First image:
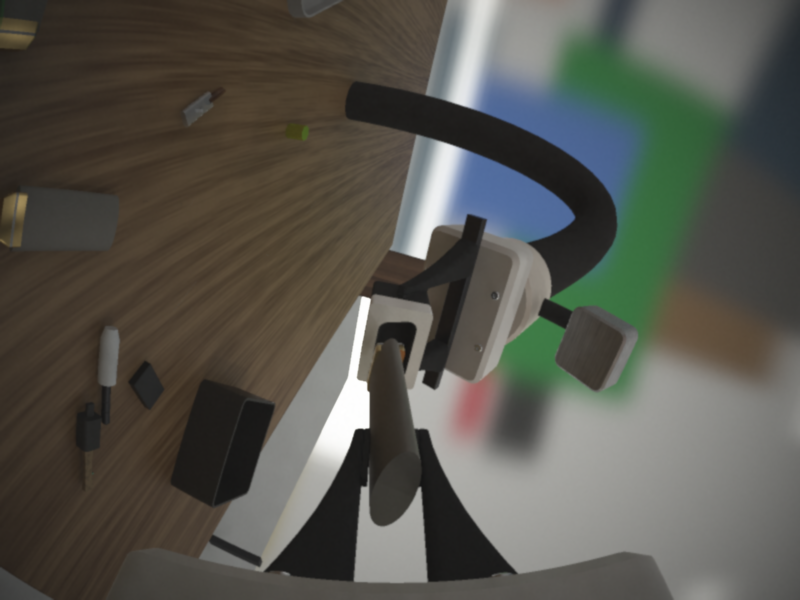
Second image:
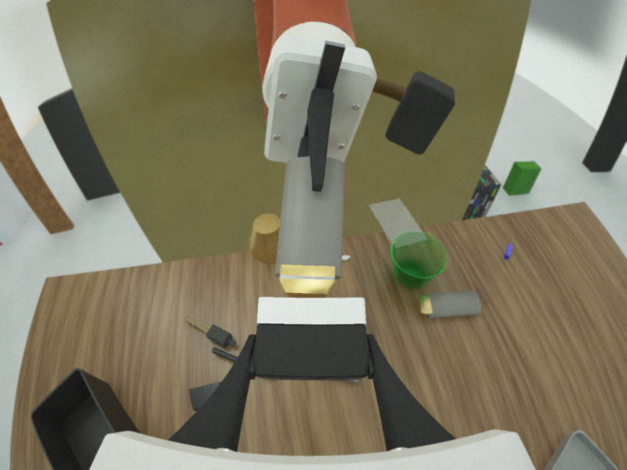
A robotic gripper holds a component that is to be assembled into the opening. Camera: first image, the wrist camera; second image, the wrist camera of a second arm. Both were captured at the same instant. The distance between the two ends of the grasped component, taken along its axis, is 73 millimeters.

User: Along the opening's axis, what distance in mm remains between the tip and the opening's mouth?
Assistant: 6.4 mm
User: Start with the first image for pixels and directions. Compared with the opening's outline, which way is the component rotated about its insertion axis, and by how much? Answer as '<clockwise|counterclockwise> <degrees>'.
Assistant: clockwise 3
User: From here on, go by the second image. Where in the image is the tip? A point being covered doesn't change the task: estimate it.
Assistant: (306, 295)
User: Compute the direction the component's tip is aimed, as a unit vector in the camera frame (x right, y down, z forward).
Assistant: [-0.05, 0.89, -0.46]
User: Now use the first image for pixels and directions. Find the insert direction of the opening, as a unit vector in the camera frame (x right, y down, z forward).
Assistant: [-0.01, -0.37, 0.93]
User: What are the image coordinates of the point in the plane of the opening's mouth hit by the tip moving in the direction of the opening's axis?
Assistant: (383, 352)
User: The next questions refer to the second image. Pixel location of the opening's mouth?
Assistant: (311, 308)
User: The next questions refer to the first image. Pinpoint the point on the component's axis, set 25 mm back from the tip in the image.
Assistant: (385, 392)
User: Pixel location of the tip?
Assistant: (383, 359)
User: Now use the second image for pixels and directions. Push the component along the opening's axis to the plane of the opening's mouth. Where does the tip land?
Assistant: (306, 310)
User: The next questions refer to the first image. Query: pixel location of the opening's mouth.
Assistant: (393, 349)
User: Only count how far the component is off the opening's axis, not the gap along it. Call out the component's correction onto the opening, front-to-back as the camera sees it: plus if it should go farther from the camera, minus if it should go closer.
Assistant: -1.6 mm
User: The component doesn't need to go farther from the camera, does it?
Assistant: No, it doesn't.
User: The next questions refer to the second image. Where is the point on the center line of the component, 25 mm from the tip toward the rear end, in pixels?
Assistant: (310, 242)
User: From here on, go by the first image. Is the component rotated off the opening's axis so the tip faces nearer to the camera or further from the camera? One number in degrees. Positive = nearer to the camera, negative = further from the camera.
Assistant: -2
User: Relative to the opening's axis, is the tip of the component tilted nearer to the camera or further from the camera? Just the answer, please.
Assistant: Further
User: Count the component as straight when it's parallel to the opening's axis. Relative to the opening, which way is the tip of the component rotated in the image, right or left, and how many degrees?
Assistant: Left, 3 degrees
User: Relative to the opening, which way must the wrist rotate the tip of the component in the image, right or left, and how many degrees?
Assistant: Right, 3 degrees
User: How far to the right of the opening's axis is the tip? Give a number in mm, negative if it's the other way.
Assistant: -3.9
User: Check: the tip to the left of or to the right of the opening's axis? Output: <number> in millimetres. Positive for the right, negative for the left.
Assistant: -3.9
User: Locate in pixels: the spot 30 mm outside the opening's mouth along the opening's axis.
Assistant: (392, 389)
